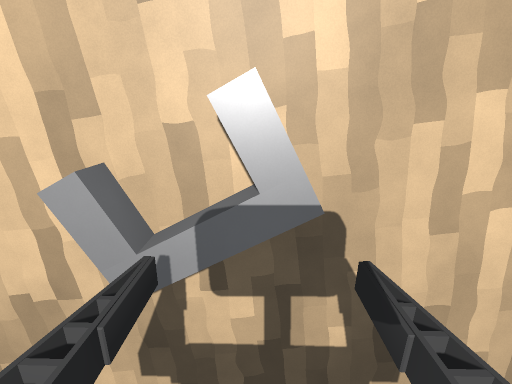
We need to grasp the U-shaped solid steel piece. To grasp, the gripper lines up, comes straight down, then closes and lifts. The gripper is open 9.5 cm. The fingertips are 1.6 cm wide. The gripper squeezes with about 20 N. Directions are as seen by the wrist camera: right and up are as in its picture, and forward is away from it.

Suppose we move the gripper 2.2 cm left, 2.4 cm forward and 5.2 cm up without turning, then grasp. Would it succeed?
No

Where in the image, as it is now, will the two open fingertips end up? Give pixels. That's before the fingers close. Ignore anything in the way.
(134, 167) and (300, 170)

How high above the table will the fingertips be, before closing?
0.4 cm

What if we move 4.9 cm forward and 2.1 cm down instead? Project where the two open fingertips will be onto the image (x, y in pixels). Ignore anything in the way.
(185, 278) and (327, 281)

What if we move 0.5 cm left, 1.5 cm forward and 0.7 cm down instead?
(159, 275) and (336, 279)
